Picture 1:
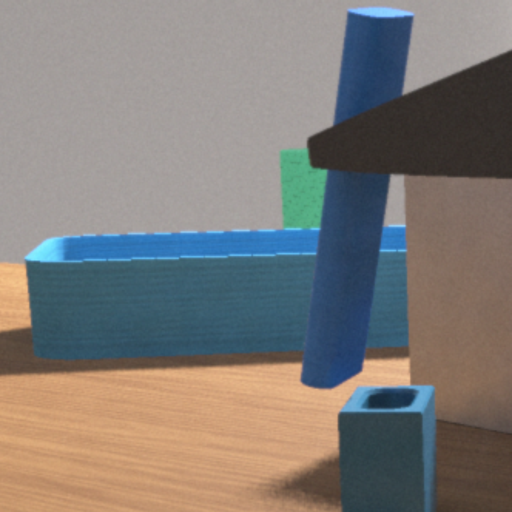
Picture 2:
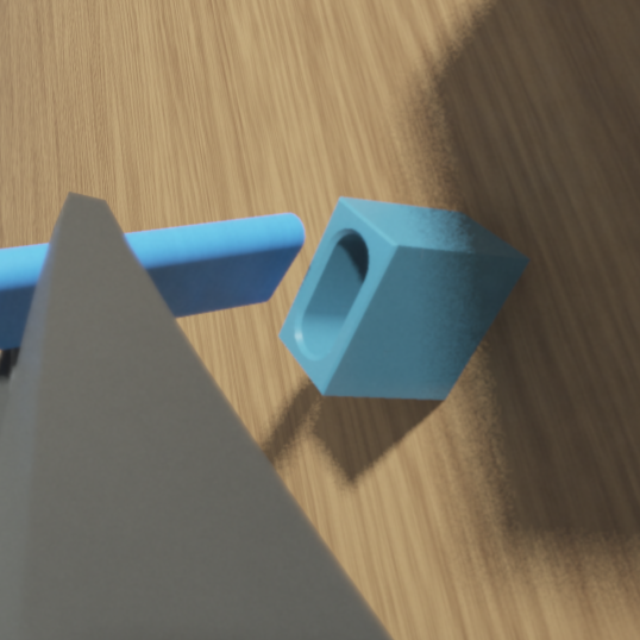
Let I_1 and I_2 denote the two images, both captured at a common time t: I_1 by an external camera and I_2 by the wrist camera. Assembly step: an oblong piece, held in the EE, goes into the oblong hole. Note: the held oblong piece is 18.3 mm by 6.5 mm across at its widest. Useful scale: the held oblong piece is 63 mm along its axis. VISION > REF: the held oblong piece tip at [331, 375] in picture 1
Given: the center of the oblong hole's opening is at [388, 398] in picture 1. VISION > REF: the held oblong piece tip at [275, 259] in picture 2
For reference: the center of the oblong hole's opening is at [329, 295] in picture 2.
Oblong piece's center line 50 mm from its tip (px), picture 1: [370, 95]
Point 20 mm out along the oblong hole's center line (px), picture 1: [384, 287]
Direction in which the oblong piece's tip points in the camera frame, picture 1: [-0.17, 0.90, 0.40]
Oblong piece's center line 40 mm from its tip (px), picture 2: [48, 294]
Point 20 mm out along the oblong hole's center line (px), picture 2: [212, 286]
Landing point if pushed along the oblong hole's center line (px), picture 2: [297, 261]
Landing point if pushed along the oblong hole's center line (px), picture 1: [332, 398]
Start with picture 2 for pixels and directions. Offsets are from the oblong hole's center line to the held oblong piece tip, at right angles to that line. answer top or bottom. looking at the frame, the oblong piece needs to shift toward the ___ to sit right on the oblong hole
bottom
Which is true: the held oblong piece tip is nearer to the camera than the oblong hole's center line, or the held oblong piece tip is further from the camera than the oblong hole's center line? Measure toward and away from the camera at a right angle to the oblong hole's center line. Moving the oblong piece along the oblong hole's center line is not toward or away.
Further
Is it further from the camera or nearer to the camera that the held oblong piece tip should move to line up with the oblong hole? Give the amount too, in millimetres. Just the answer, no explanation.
Nearer, 8.8 mm
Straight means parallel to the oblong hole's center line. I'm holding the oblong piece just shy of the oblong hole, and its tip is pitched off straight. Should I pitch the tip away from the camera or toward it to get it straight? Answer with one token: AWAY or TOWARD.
TOWARD
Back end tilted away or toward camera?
toward
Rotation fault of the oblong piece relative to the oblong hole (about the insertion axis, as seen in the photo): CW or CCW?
CW
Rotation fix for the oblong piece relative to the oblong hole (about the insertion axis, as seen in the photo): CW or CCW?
CCW
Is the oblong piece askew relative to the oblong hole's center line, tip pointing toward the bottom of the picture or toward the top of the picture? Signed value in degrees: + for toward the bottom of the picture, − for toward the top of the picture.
-12
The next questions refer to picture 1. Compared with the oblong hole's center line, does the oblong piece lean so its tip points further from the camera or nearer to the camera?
Further
